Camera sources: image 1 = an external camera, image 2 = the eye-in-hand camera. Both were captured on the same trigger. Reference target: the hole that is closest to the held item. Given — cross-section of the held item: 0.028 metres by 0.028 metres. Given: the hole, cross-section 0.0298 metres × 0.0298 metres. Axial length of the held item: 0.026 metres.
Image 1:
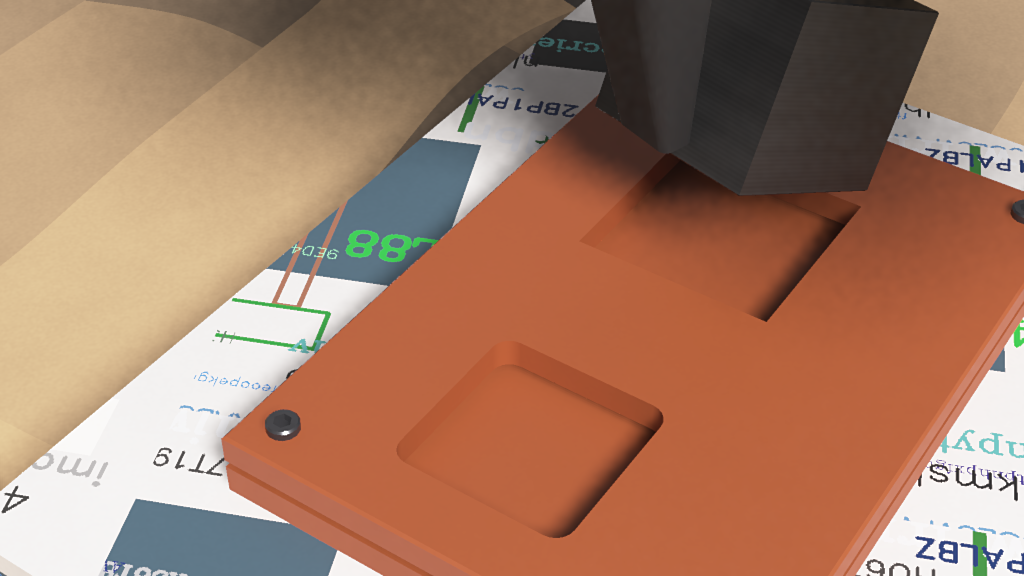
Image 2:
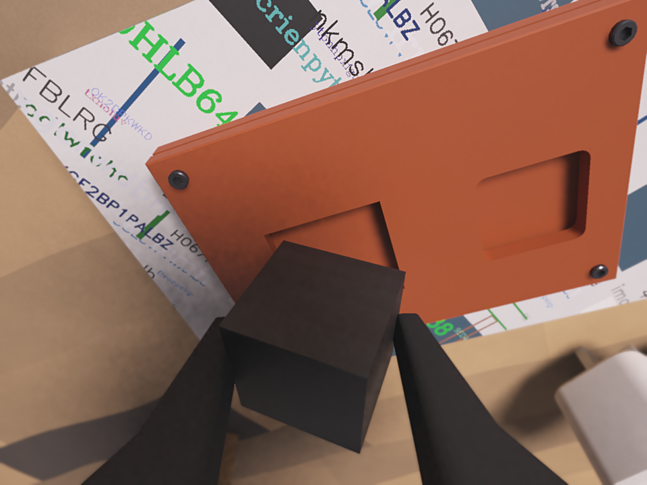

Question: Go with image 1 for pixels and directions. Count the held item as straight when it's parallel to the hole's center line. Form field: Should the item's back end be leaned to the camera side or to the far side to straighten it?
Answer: The back end should be leaned 21° to the camera side.
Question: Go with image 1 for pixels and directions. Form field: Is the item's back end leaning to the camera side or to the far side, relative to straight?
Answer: The back end leans 21° to the far side.
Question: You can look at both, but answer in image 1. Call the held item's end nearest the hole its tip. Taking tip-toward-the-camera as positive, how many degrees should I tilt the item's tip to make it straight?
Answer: -21 degrees
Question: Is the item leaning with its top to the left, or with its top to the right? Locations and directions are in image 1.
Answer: Top to the right
